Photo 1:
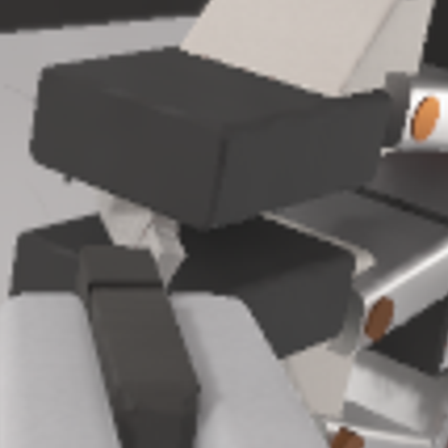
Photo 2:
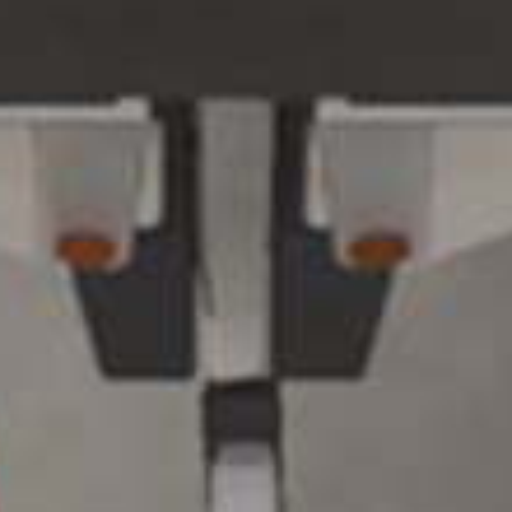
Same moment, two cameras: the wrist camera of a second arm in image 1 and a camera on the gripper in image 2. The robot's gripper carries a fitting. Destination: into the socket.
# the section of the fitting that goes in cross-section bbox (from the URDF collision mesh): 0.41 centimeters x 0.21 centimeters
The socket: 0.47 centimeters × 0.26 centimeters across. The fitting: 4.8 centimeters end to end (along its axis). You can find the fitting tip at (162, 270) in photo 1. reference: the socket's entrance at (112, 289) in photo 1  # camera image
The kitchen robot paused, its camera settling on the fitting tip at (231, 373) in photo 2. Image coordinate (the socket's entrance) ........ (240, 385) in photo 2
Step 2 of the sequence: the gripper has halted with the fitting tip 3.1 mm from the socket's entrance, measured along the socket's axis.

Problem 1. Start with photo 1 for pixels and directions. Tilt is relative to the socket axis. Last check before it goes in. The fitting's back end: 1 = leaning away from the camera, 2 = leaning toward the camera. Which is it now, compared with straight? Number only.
1
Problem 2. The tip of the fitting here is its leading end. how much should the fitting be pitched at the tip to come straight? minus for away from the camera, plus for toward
-3°
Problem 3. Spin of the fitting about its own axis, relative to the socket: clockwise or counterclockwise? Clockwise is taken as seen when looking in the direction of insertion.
counterclockwise
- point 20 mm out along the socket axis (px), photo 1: (85, 195)
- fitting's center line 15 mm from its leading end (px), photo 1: (137, 208)
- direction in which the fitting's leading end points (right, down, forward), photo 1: [-0.01, 0.33, -0.94]
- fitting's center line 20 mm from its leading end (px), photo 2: (231, 143)
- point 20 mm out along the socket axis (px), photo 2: (230, 167)
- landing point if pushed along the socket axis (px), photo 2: (233, 404)
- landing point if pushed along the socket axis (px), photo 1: (168, 286)
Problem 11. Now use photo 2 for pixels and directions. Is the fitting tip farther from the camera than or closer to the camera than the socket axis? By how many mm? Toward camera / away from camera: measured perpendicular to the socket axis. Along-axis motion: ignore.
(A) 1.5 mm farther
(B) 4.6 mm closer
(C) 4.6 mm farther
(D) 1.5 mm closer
B
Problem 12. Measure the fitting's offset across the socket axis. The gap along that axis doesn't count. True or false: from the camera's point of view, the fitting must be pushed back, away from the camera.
True
